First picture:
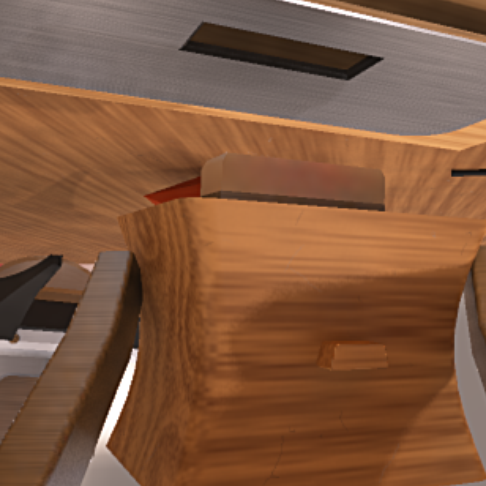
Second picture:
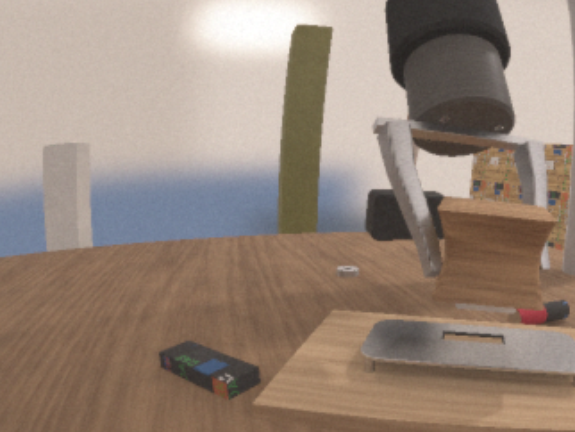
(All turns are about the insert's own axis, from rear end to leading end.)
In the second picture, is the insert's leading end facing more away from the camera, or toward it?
away
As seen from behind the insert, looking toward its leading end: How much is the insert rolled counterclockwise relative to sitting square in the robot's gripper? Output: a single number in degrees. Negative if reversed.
-29
